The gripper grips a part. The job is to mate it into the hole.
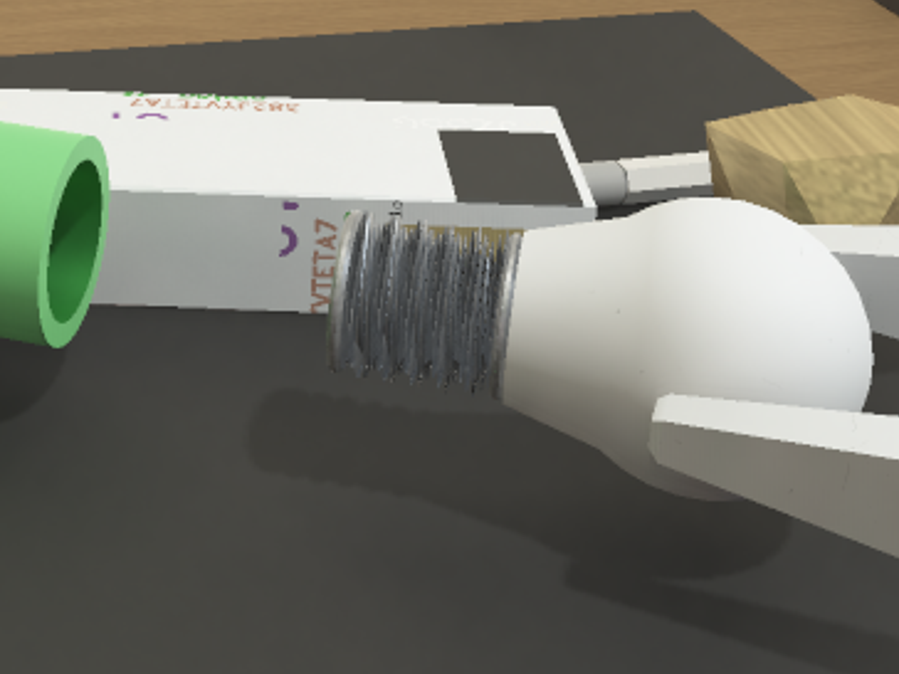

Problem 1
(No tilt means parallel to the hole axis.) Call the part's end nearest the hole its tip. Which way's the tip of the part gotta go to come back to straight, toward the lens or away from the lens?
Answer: Away
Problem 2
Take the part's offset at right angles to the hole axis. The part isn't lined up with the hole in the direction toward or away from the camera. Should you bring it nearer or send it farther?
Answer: Farther
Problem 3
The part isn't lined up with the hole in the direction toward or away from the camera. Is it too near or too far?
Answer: Too near
